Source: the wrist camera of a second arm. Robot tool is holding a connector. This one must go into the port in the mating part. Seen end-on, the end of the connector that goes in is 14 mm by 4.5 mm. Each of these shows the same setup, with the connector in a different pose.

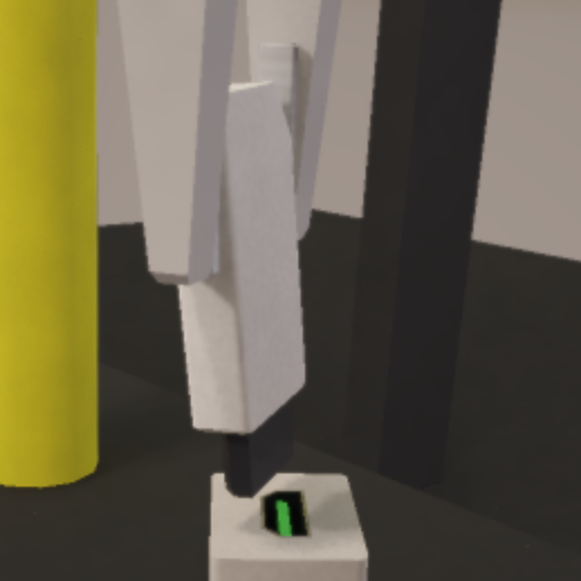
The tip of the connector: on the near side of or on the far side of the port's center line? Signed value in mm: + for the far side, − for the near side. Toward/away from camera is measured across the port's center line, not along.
-2.1
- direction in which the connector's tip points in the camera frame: [0.08, 0.90, 0.42]

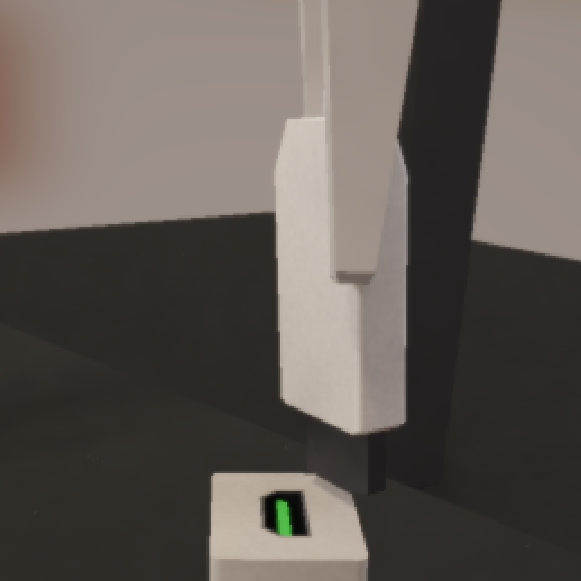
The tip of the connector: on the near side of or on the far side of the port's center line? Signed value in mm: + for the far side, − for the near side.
7.6
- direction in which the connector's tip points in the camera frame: [0.04, 0.92, 0.39]

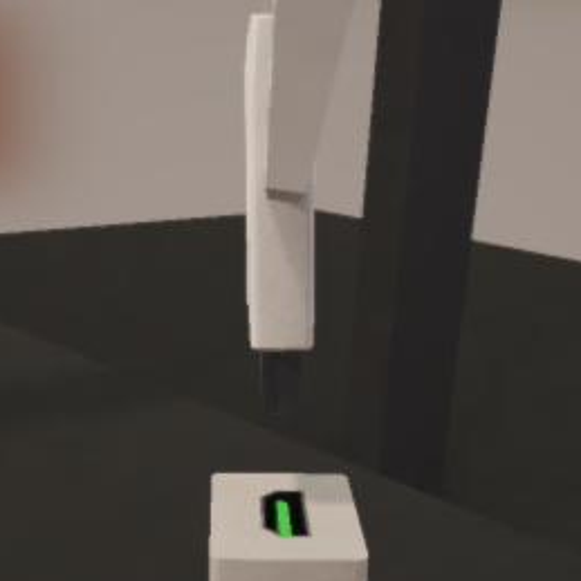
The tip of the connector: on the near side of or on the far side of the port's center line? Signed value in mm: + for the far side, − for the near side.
7.5
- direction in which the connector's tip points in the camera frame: [0.02, 0.90, 0.44]

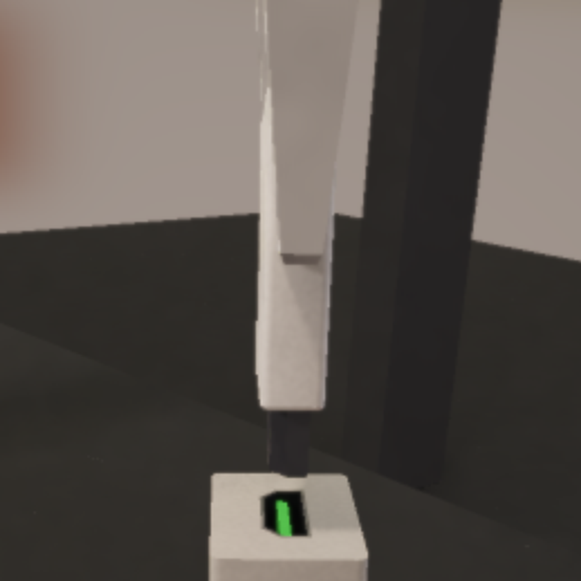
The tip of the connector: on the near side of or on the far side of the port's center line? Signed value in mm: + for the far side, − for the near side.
0.0
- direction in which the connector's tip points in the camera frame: [-0.02, 0.91, 0.41]

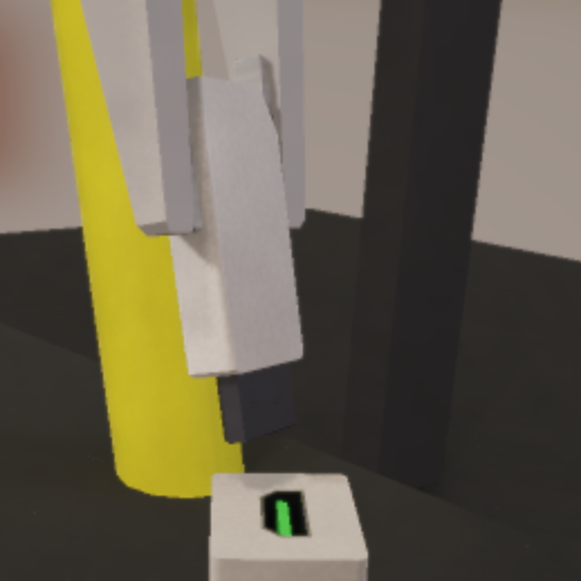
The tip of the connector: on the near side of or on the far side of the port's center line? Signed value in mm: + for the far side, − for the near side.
12.1
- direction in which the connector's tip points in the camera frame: [0.13, 0.97, 0.21]

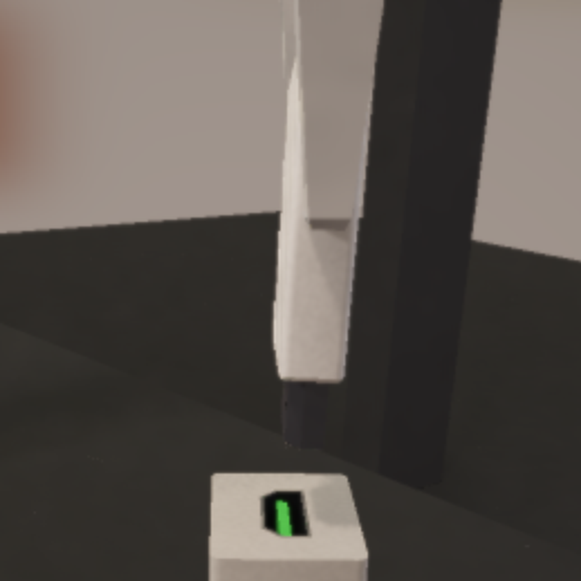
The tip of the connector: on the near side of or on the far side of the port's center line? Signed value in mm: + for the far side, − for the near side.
0.1
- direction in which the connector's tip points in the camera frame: [-0.05, 0.91, 0.41]

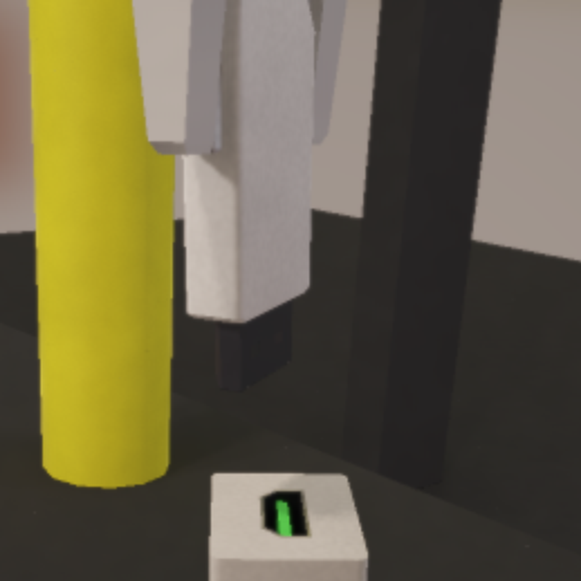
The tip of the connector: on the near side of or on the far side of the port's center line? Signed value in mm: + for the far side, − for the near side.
3.5
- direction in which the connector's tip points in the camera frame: [0.00, 0.90, 0.43]

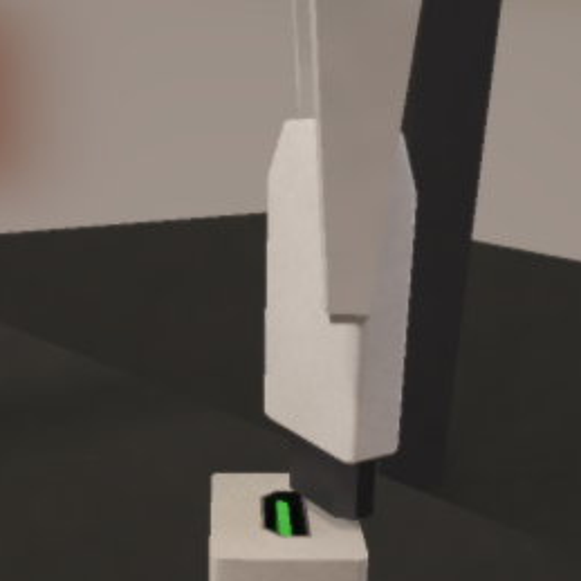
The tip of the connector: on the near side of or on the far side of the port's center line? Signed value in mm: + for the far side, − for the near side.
0.5
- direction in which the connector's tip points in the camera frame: [-0.01, 0.89, 0.46]
